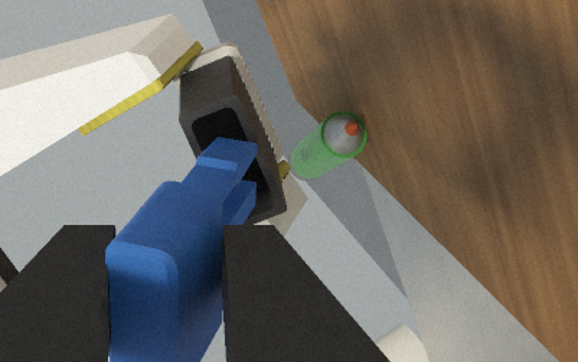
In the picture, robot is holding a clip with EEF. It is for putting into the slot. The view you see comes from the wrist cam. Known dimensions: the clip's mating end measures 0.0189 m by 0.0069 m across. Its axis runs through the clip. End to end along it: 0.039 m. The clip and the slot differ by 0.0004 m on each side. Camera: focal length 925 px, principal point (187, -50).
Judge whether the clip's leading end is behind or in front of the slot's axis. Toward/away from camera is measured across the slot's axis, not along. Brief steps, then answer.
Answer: Leading end at (236, 187), slot at (233, 164)
Gap along the axis ≈ 3.0 mm
Pushed straight in, it lands at (235, 179)
Its miss has a component of 15.0 px away from the viewer
Scale that way ≈ 5.6 px/mm
Offset = 15.0 / 5.6 = 2.7 mm
Answer: Behind
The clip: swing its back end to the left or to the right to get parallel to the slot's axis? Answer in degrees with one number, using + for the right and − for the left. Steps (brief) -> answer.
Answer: Leading end at (236, 187)
30 mm back along its center line: (166, 290)
If it were straight, that would be at (248, 289)
The difference has a component of 82.5 px to the left
At about 7.49 px/mm, that's 82.5 / 7.49 = 11.0 mm
Its back end leans asin(11.0 / 30) = 22° that way, so its leading end points to the right
Answer: 22
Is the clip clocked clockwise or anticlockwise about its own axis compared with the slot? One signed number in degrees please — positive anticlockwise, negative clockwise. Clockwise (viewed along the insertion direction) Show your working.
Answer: Across its leading end, its midline runs from (216, 184) to (257, 191)
Matched to the slot, that would run from (218, 192) to (255, 183)
So it's rolled about 23° clockwise
Answer: -23
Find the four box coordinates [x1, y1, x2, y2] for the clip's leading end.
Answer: [216, 136, 257, 238]
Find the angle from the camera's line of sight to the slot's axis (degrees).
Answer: 24°
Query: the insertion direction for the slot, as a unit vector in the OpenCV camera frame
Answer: [0.00, -0.20, 0.98]
